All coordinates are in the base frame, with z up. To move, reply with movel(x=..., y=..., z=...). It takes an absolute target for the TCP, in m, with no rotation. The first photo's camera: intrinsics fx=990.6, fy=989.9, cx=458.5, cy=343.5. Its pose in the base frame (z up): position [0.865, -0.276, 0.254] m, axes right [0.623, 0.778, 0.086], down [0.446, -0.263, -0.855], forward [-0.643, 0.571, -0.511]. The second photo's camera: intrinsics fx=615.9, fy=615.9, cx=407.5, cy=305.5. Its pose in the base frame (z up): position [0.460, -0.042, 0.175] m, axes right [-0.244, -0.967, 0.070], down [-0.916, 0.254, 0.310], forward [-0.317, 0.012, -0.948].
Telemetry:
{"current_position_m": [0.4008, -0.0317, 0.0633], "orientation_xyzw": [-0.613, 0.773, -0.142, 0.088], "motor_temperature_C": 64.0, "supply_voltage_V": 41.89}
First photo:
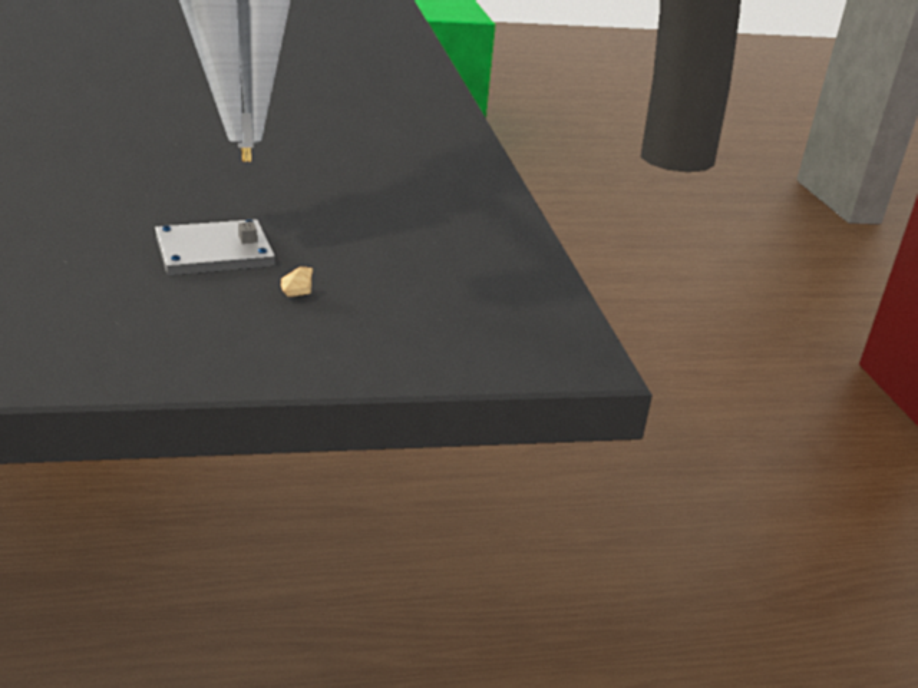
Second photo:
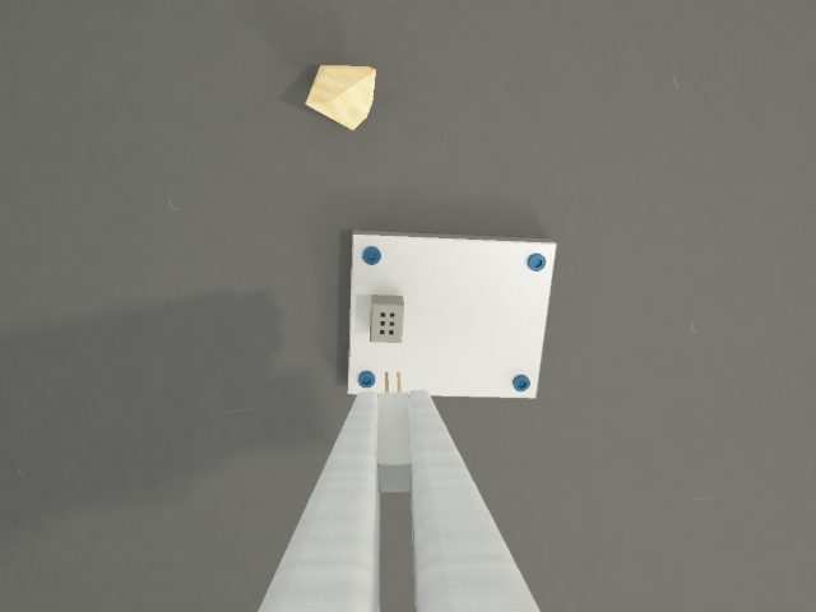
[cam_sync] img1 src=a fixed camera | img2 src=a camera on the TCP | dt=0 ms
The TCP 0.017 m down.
movel(x=0.4008, y=-0.0317, z=0.0463)
